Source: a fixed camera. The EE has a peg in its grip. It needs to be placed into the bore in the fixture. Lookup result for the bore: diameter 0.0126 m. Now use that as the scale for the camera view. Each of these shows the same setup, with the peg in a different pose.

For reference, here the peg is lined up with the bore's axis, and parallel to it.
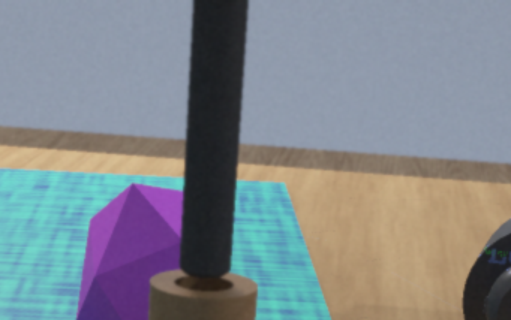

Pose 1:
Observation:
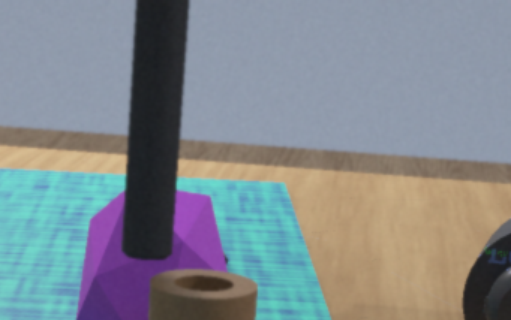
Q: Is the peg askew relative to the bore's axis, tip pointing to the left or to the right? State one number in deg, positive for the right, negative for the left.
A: -1.1
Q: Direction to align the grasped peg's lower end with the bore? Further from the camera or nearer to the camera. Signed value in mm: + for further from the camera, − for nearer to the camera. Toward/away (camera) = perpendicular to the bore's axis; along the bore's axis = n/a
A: -6
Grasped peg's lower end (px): [146, 256]

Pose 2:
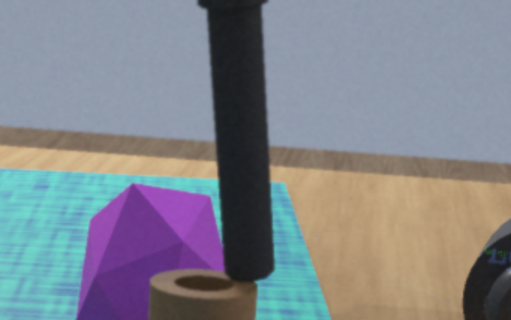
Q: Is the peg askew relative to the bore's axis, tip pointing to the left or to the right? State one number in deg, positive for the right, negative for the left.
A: 7.2
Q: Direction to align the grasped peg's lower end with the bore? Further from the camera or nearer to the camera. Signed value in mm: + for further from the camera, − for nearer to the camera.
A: -6
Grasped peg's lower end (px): [249, 275]

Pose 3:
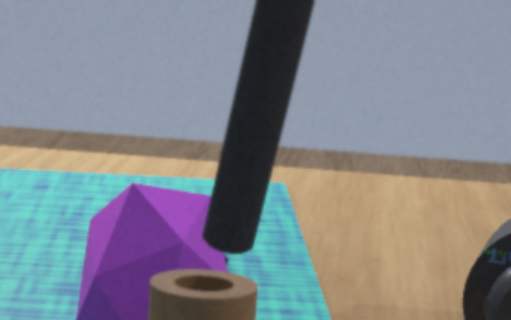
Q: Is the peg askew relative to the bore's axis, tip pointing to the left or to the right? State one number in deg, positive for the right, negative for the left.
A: -9.1
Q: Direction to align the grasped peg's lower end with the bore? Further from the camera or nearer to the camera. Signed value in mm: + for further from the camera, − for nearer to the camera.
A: 2
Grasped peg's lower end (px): [226, 245]
